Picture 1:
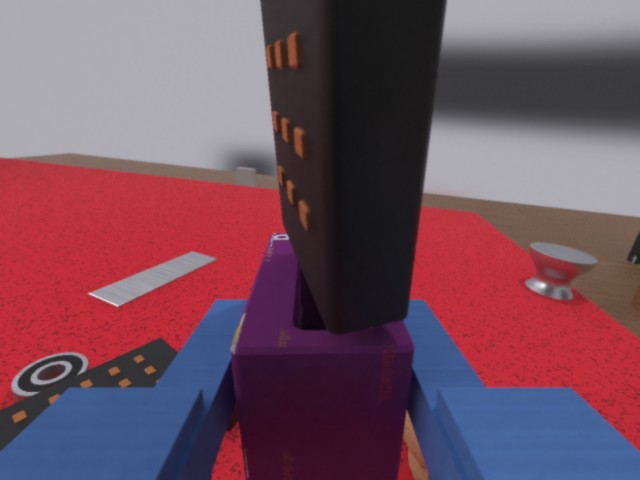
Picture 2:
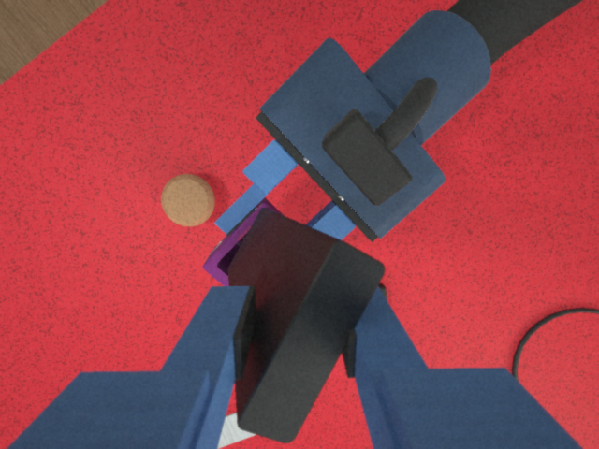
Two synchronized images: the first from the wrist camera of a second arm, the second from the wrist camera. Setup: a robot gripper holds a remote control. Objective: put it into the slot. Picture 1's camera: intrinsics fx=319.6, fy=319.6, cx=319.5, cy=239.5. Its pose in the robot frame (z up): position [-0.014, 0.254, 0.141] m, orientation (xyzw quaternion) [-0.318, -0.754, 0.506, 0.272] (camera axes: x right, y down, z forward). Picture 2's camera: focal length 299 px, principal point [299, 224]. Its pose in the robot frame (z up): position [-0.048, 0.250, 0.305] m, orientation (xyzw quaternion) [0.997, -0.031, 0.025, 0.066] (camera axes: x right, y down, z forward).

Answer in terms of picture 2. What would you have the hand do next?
Tilt the remote control's back end 7° left and 4° down in the image, pivoting on its tip. Turn it 14° clockwise, as seen from its back end. Shift the remote control 4.2 mm left and 4.4 mm down in the image. Then push it straight in.
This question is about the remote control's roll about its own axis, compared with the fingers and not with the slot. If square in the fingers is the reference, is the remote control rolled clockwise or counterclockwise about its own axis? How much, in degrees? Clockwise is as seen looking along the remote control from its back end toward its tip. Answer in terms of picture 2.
30° clockwise
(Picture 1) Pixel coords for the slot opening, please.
[328, 271]
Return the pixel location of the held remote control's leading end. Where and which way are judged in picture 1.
[330, 258]
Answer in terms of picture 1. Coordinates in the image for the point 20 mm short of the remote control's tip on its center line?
[328, 174]
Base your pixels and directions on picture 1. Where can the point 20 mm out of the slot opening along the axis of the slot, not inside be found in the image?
[329, 194]
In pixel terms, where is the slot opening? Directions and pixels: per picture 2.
[248, 247]
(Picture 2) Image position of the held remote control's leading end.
[254, 243]
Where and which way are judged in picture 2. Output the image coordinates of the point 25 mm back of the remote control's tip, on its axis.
[259, 251]
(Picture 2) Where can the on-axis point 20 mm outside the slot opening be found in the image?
[247, 256]
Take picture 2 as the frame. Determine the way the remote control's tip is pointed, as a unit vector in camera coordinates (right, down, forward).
[-0.25, -0.11, 0.96]
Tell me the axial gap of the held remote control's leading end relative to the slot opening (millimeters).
6.4
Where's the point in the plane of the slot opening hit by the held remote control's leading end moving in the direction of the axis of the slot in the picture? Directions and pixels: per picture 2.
[255, 241]
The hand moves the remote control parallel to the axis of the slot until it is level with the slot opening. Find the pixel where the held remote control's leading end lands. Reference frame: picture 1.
[330, 283]
